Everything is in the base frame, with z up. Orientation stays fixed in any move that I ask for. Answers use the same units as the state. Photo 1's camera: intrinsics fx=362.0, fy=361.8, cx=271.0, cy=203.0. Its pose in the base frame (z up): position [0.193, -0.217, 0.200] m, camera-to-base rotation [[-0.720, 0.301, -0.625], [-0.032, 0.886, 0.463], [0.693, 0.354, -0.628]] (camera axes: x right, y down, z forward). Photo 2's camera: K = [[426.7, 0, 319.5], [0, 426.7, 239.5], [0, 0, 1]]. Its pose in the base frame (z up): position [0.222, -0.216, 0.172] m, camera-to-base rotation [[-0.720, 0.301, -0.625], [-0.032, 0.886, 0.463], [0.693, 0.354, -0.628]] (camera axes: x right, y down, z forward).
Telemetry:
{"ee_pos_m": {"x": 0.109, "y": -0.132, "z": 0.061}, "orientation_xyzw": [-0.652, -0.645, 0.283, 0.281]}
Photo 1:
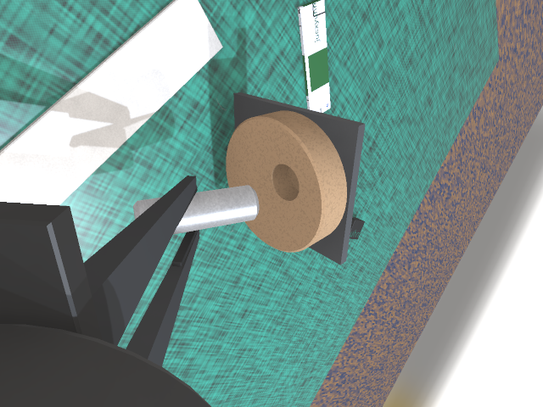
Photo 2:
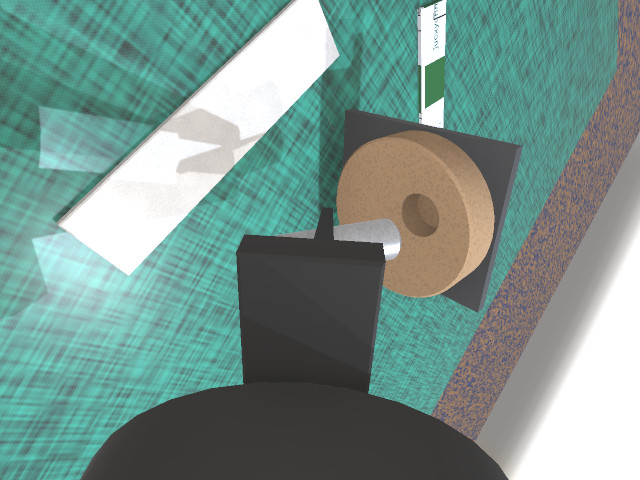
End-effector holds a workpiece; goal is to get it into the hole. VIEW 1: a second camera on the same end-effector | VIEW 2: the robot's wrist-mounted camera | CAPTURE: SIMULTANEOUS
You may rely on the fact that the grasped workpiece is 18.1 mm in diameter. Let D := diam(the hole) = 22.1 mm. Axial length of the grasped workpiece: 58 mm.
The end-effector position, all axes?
{"x": 0.109, "y": -0.132, "z": 0.061}
